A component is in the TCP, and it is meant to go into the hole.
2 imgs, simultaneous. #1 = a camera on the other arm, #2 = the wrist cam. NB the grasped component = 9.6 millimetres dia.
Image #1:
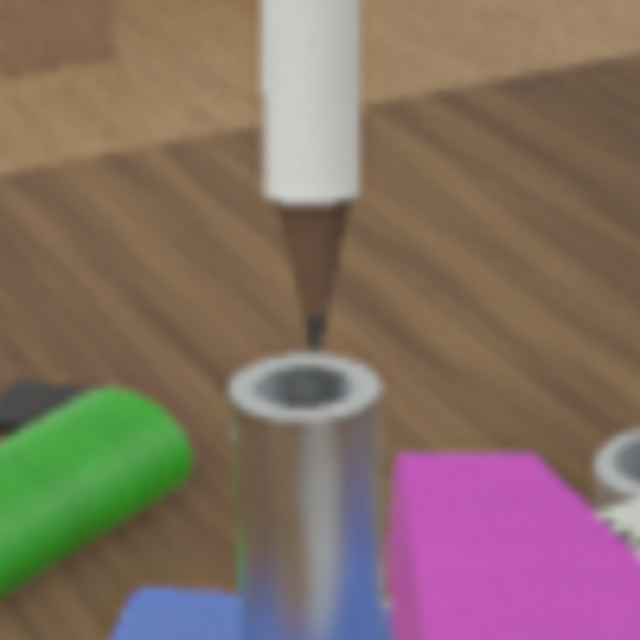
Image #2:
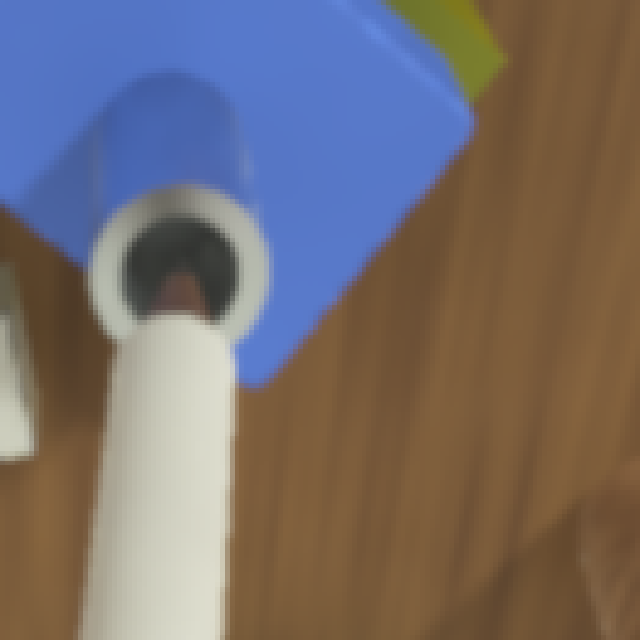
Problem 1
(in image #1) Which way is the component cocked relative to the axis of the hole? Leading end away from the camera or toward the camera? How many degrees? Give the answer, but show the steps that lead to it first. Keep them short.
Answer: Leading end at (316, 354)
30 mm back along its center line: (310, 69)
If it were straight, that would be at (308, 80)
The difference has a component of 14.4 px away from the camera
At about 3.25 px/mm, that's 14.4 / 3.25 = 4.4 mm
Its tail end leans asin(4.4 / 30) = 8° that way, so its leading end points toward the camera
Answer: toward, 8°
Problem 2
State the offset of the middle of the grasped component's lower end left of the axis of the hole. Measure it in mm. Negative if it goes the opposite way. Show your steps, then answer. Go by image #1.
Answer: Leading end at (316, 354), hole at (304, 386)
Gap along the axis ≈ 5.1 mm
Pushed straight in, it lands at (317, 397)
Its miss has a component of 12.2 px right
Scale that way ≈ 9.48 px/mm
Offset = 12.2 / 9.48 = 1.3 mm
Answer: -1.3
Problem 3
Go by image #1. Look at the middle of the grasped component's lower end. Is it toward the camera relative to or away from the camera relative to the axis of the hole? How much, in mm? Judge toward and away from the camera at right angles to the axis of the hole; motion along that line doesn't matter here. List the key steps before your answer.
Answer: Image #1: leading end at (316, 354), hole at (304, 386)
Image #2: leading end at (183, 264), hole at (179, 277)
Let g be the gap along the axis, d the offset away from image #1's camera, and s the offset to the right in image #1
s ≈ 1.3 mm
In image #1 it looks 3.4 mm out along the axis: 0.9 g + 0.43 d = 3.4
In image #2 it looks -1.0 mm out along the axis: 0.34 g + 0.78 d - 0.52 s = -1.0
Solving: g = 5.0 mm, d = -2.6 mm
Answer: toward, 2.6 mm
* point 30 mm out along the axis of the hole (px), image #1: (296, 119)
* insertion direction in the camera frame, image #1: [0.06, 0.90, 0.44]
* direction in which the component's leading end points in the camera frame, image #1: [0.04, 0.95, 0.30]
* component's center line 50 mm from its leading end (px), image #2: (152, 618)
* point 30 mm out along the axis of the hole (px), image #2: (192, 420)
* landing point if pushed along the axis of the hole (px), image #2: (181, 243)
